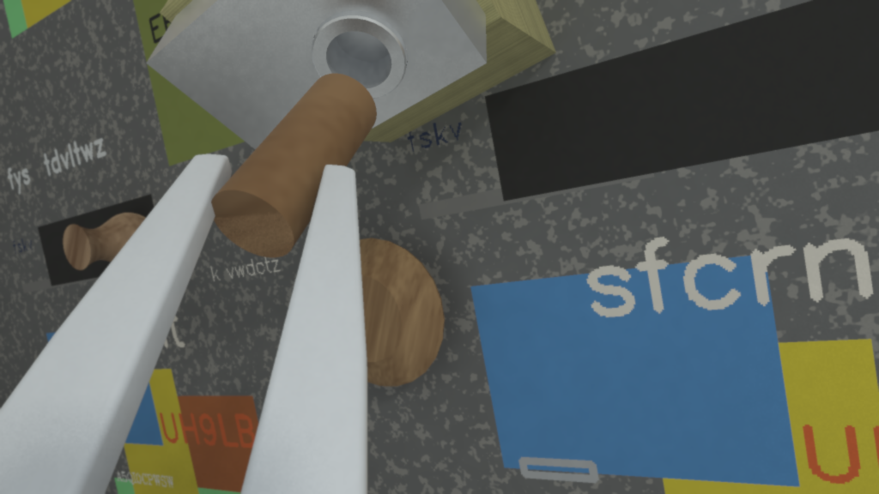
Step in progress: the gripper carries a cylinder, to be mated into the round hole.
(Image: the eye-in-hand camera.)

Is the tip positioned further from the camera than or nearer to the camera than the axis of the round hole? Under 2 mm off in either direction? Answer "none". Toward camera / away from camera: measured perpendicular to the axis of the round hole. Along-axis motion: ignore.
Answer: none
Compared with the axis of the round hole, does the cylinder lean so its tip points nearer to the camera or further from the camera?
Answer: further
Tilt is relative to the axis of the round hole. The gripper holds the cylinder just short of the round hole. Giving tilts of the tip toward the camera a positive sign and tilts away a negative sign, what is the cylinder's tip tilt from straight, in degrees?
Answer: -2°
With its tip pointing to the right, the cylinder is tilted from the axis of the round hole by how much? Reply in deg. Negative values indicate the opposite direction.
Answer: +15
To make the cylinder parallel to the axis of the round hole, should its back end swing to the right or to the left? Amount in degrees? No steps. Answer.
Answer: 15 degrees right
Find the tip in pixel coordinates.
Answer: (343, 105)
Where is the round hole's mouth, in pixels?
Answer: (359, 61)
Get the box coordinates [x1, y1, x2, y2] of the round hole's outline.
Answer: [326, 31, 391, 88]
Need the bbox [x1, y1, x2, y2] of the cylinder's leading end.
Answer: [311, 73, 376, 135]
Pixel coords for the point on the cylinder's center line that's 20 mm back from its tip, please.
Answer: (299, 163)
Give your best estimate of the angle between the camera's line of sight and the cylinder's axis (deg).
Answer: 40
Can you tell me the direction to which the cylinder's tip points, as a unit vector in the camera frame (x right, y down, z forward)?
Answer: [0.27, -0.69, 0.68]
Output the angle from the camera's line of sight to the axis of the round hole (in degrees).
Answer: 35
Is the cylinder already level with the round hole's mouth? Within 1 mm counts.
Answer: no
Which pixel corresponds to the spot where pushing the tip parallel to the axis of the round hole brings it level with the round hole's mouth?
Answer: (354, 61)
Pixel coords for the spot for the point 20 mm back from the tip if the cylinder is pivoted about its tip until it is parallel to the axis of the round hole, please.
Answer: (327, 177)
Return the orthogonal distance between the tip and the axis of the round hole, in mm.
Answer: 1.0
